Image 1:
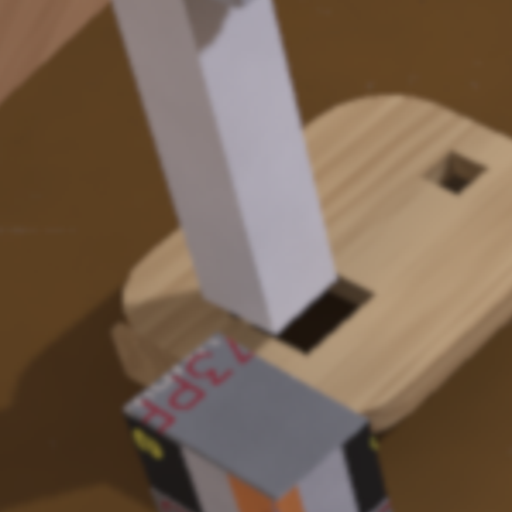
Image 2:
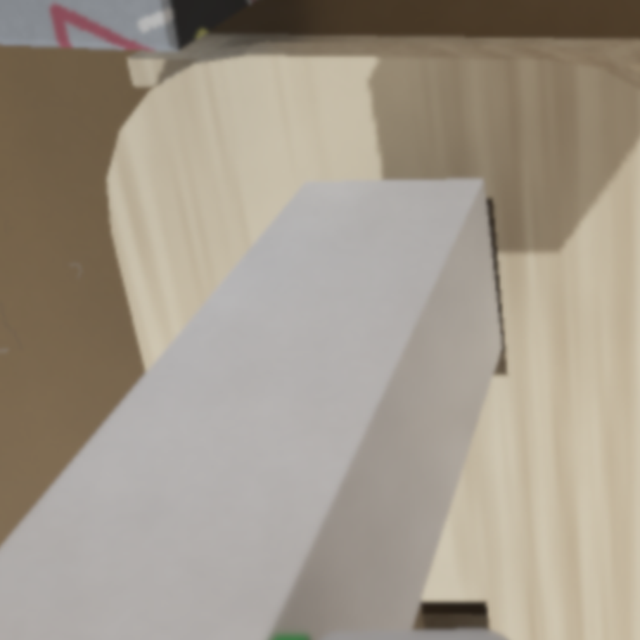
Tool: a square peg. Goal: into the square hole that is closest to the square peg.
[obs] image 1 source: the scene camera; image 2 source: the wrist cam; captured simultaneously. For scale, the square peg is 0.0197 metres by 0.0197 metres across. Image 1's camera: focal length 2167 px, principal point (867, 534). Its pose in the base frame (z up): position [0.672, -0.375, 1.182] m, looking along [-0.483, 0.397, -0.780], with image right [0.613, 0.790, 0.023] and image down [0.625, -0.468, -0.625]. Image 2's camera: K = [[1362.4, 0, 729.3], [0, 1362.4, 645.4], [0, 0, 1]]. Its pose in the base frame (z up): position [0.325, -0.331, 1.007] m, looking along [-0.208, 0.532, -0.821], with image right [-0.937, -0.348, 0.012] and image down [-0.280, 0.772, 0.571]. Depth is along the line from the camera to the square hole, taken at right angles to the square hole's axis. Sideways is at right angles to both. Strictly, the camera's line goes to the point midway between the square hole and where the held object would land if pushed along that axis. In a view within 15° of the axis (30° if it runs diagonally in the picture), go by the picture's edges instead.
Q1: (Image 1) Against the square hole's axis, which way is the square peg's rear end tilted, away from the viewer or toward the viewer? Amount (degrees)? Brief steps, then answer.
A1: If it were straight, the square peg would be seen about 47° from end-on
It's seen about 47° from end-on
Its rear end leans 47 - 47 = 0°
Final answer: 0°

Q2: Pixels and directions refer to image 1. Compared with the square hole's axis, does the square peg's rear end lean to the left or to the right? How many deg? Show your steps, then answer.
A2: Tip at (270, 288)
50 mm back along its center line: (220, 105)
If it were straight, that would be at (220, 105)
The difference has a component of 0.0 px to the left
At about 5.31 px/mm, that's 0.0 / 5.31 = 0.0 mm
Its rear end leans asin(0.0 / 50) = 0° that way
Final answer: 0°

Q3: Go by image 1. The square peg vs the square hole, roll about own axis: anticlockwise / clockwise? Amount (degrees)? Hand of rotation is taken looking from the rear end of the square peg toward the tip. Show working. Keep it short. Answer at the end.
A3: Across its tip, its midline runs from (238, 316) to (301, 261)
Matched to the square hole, that would run from (238, 315) to (301, 261)
So it's rolled about 1° anticlockwise
Final answer: anticlockwise, 1°

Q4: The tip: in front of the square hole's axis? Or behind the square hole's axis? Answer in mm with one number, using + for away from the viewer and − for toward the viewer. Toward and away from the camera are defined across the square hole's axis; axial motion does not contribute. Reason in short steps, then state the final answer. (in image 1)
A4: Image 1: tip at (270, 288), square hole at (302, 304)
Image 2: tip at (407, 267), square hole at (408, 288)
Let g be the gap along the axis, d the offset away from image 1's camera, and s the offset to the right in image 1
s ≈ -5.7 mm
In image 1 it looks 4.7 mm out along the axis: 0.72 g + 0.69 d + 0.01 s = 4.7
In image 2 it looks -1.2 mm across the axis (right is positive): 0.99 d - 0.12 s = -1.2
Solving: g = 8.4 mm, d = -1.9 mm
Final answer: -1.9

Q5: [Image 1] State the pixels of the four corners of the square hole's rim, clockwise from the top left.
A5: (227, 314), (298, 254), (377, 294), (307, 356)

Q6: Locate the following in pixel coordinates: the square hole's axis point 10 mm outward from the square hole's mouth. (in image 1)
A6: (294, 270)

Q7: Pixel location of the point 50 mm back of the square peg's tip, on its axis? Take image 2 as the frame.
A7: (300, 469)

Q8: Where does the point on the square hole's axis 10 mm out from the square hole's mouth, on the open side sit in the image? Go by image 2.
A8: (393, 319)

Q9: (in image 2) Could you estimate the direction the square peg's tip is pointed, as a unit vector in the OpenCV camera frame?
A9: [-0.01, -0.57, 0.82]

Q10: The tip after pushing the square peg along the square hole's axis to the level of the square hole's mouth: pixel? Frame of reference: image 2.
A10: (420, 243)

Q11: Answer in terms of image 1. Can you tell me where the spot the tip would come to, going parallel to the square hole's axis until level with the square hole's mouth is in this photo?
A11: (277, 315)
